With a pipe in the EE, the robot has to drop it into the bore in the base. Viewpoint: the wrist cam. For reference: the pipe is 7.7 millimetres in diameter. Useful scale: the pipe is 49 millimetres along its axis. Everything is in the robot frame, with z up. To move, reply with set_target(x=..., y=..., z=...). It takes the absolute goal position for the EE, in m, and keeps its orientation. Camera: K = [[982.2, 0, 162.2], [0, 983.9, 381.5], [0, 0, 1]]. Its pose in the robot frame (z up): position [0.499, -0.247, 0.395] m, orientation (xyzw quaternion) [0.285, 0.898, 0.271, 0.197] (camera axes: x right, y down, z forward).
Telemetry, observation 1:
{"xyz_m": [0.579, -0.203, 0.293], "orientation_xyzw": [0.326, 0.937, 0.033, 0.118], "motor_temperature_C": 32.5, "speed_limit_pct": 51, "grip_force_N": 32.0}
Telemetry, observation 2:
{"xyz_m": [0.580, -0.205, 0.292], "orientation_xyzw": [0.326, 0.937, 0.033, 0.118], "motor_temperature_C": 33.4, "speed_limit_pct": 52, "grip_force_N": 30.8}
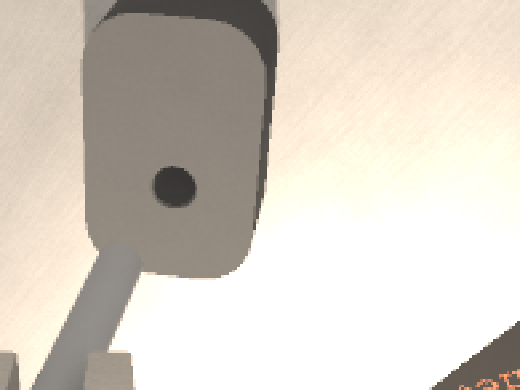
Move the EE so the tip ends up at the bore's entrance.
set_target(x=0.581, y=-0.201, z=0.256)
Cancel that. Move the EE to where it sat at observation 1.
set_target(x=0.579, y=-0.203, z=0.293)
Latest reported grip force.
30.8 N
